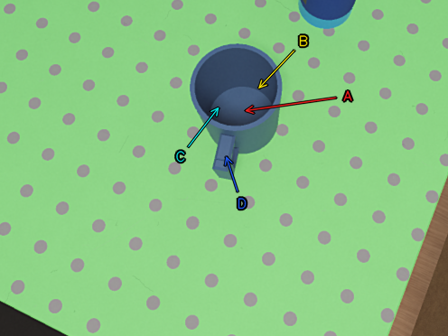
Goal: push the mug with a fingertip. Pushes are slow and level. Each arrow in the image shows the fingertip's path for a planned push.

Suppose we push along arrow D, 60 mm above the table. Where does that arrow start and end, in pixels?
From (237, 191) to (226, 157)

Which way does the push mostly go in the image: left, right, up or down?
up

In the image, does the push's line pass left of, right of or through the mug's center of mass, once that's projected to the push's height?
Left of it

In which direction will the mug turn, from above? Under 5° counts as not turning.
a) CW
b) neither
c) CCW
a
